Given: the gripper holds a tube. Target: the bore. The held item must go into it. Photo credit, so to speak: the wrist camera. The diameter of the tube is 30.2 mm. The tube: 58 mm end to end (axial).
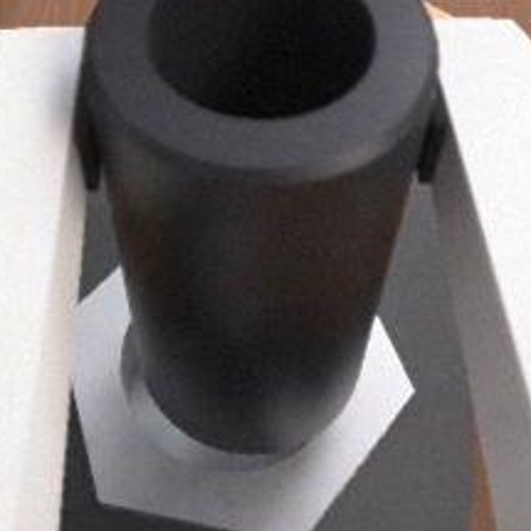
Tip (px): (250, 338)
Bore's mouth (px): (231, 356)
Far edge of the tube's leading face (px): (250, 241)
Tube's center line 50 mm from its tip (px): (258, 96)
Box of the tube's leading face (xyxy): [138, 241, 363, 454]
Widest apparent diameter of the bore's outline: 222 px
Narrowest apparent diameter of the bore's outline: 212 px
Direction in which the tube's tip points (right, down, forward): [0.01, 0.67, 0.75]
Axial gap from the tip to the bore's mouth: 0.0056 m
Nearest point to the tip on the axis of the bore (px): (231, 338)
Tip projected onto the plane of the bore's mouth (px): (249, 356)

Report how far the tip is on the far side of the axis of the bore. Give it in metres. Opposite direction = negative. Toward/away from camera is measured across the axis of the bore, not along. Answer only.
0.0000
